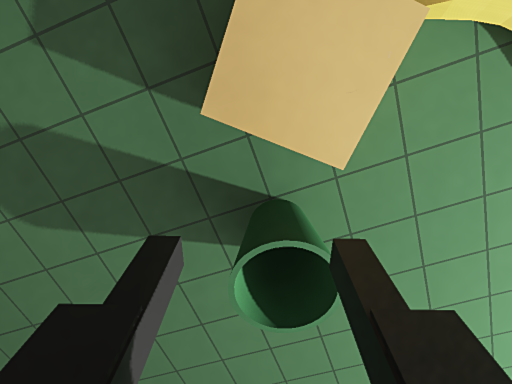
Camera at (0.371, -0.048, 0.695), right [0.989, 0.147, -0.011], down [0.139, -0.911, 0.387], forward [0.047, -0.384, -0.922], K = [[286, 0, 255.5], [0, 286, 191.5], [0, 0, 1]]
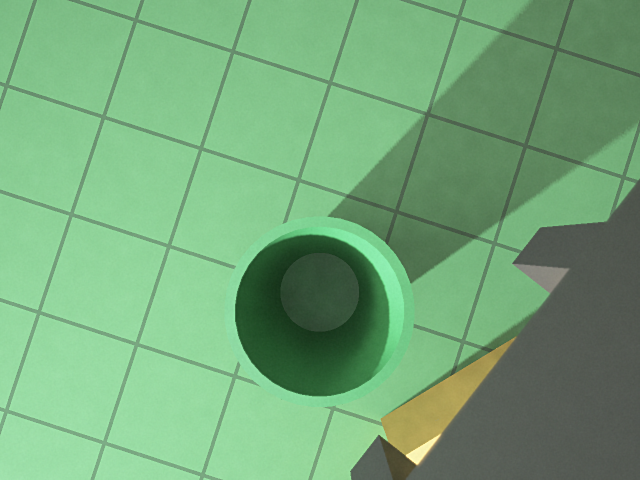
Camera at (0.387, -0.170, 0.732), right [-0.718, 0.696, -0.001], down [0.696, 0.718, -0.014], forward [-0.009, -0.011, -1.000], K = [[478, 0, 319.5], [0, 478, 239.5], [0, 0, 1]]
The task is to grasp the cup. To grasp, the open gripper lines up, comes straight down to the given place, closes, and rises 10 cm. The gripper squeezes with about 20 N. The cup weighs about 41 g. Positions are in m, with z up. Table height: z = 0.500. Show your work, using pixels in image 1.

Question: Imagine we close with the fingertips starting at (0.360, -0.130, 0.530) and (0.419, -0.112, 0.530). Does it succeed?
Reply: Open fingertips: (221, 205) and (318, 193)
Their height above the table: 0.030 m
Way in: clear.
The fingers overlap it by 0.042 m from their tips.
They meet a corner or a slope.
That's too steep for friction to hold.
Answer: No.
